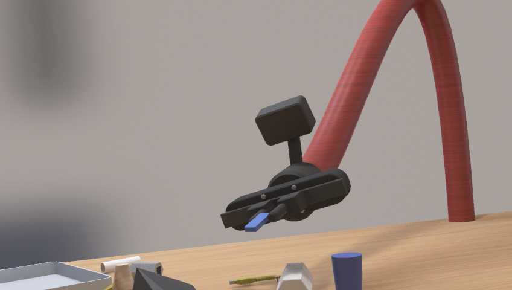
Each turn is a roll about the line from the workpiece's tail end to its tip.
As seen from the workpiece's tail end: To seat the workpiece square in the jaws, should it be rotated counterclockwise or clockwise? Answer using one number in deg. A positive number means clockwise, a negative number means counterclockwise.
14
